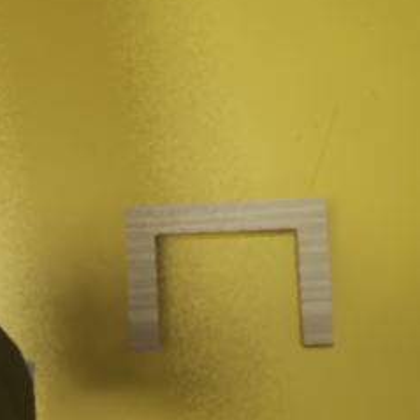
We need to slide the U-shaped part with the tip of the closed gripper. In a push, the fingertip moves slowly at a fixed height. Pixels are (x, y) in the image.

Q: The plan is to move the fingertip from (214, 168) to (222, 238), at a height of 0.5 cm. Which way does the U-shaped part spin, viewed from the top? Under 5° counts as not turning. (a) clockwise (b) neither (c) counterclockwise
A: b
